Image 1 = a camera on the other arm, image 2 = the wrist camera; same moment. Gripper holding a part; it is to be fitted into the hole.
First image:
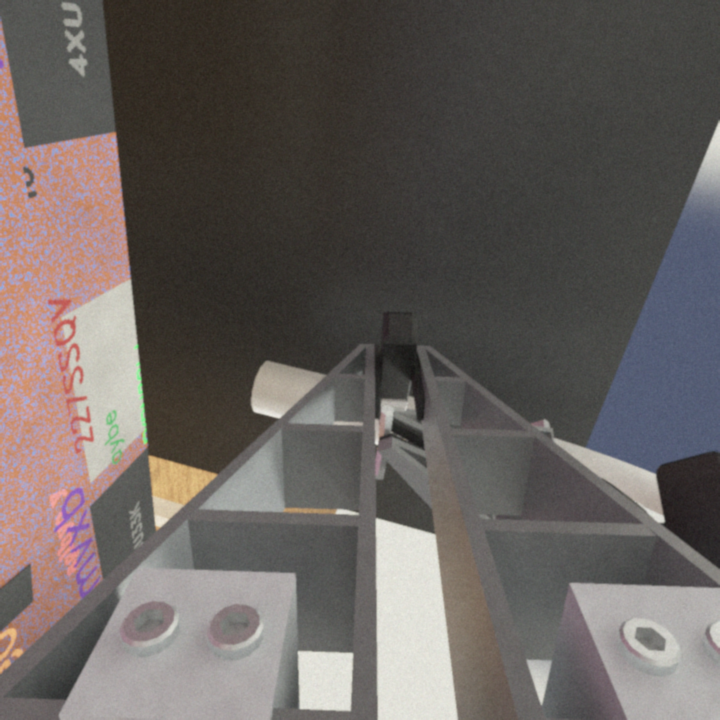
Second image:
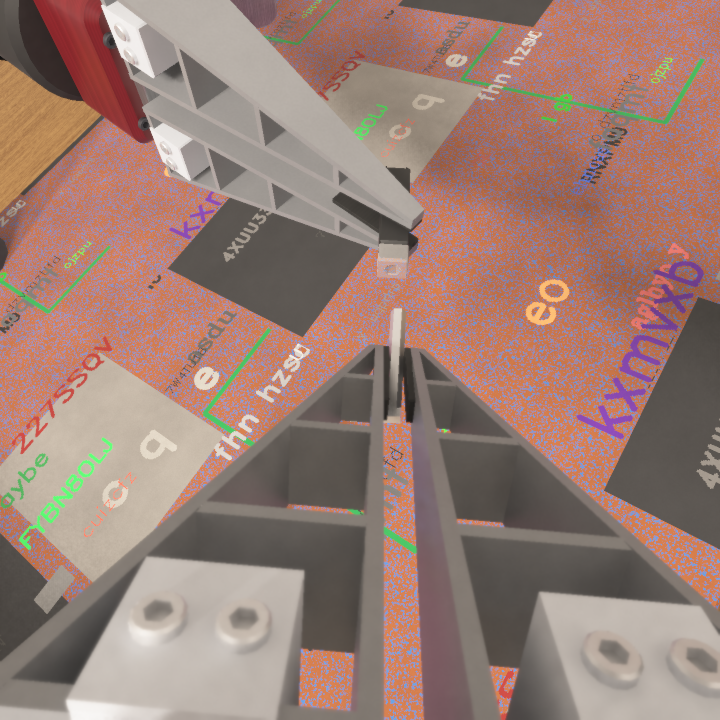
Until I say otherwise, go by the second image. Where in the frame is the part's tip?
(398,311)
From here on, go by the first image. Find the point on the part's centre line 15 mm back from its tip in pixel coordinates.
(385,428)
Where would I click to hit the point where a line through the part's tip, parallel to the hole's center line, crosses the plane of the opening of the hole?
(389,390)
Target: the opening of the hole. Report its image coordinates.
(392,397)
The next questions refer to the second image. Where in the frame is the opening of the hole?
(392,270)
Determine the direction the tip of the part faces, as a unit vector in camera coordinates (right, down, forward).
[0.08, -0.90, 0.44]
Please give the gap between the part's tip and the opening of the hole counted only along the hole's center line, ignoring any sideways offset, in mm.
14 mm
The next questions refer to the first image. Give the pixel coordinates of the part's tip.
(387,409)
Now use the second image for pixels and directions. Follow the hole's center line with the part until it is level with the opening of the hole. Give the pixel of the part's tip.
(399,272)
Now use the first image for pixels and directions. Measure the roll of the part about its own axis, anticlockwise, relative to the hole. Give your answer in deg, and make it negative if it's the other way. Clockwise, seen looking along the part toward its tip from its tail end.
+10
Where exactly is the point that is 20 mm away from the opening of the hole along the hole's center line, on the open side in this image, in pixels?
(388,423)
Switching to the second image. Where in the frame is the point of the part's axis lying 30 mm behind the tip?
(392,406)
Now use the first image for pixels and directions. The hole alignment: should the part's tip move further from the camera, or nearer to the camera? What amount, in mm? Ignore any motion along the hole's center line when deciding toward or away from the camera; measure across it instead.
nearer, 2 mm
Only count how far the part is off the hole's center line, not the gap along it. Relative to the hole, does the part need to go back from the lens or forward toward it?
Forward toward the lens, 2 mm.
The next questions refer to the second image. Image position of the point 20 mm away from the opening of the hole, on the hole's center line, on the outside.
(390,327)
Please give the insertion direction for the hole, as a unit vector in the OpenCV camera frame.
[0.05, -0.90, 0.44]
